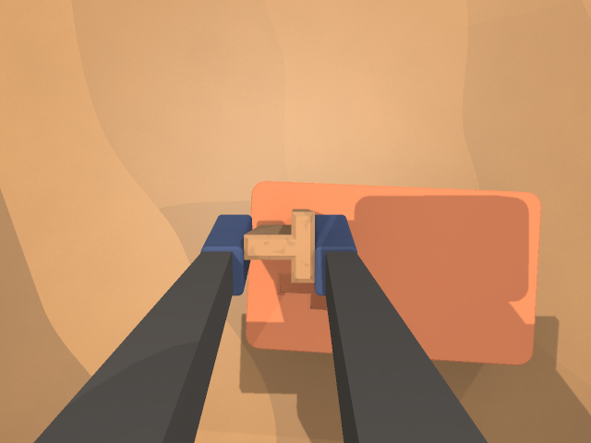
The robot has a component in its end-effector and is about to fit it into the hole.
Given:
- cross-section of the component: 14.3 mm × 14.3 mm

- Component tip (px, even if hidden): (284, 232)
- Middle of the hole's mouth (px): (303, 285)
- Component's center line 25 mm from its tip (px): (282, 237)
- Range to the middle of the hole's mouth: 19.2 cm
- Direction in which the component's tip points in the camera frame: [0.00, -0.03, 1.00]
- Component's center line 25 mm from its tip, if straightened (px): (275, 237)
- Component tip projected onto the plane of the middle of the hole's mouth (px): (285, 232)

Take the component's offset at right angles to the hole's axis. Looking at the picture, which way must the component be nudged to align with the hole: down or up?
Down

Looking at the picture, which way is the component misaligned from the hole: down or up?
Up

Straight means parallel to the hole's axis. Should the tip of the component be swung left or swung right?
It should be swung right.

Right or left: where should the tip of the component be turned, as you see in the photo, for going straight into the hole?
right

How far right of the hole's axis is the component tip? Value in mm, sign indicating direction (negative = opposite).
-5.6
